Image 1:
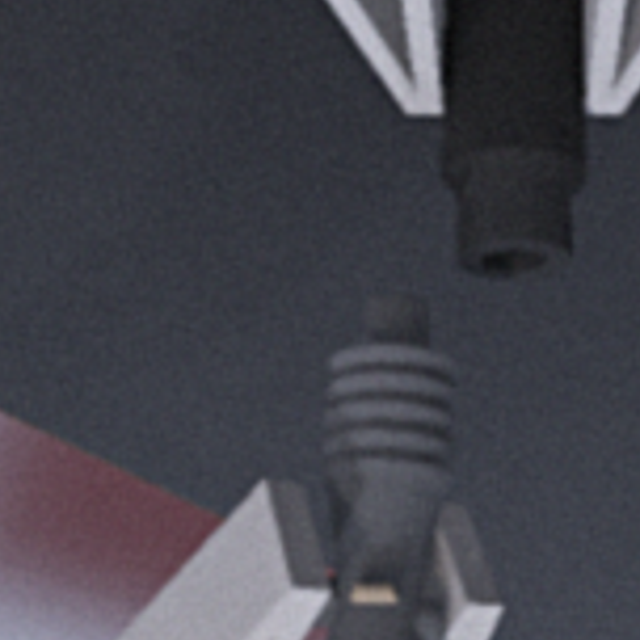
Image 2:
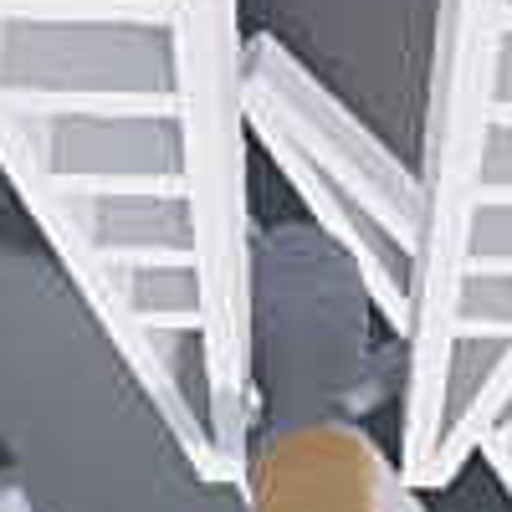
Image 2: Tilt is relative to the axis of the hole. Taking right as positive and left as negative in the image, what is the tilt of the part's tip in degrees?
-2°
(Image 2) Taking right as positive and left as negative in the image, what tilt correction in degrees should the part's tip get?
2°
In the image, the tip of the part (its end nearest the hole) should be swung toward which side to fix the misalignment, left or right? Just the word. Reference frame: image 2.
right
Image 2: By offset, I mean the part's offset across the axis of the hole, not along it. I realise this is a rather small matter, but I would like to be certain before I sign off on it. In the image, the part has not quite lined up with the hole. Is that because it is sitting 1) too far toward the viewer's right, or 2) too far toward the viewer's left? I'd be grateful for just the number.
1
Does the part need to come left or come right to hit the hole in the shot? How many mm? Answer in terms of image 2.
Left, 11 mm
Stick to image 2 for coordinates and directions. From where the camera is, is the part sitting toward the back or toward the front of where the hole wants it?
front
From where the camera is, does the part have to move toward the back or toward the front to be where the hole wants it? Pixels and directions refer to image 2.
back
